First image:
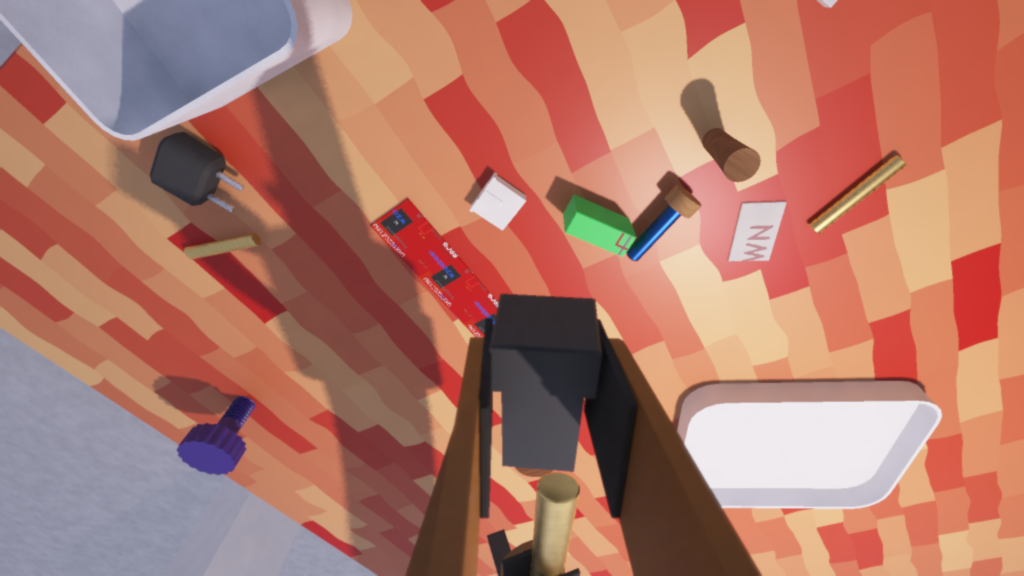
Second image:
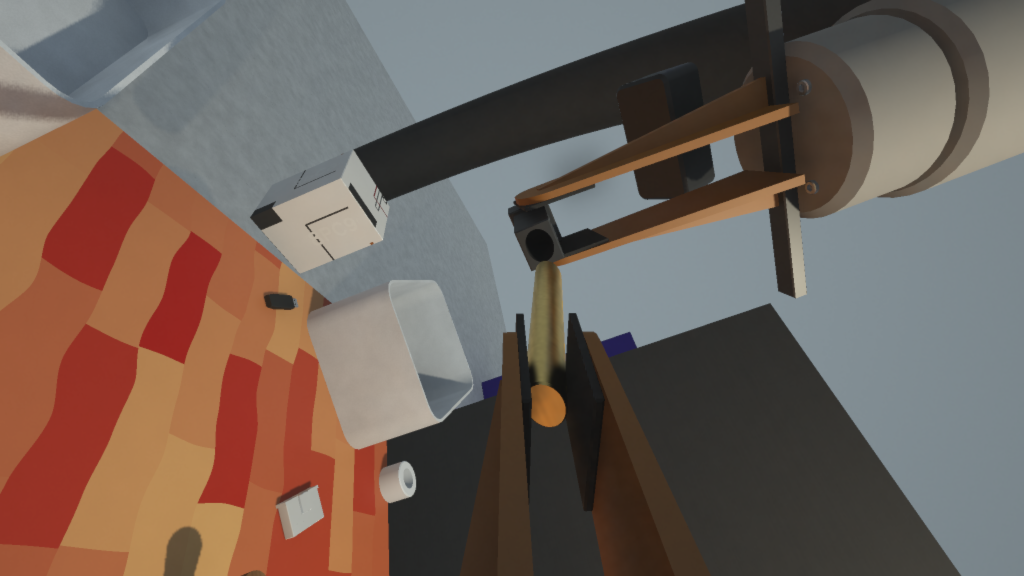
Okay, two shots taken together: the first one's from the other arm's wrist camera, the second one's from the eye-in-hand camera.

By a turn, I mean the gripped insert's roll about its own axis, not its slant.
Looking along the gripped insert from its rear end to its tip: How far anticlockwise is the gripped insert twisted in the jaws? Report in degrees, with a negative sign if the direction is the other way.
21

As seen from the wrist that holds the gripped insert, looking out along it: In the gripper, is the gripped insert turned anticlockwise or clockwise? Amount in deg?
anticlockwise, 21°
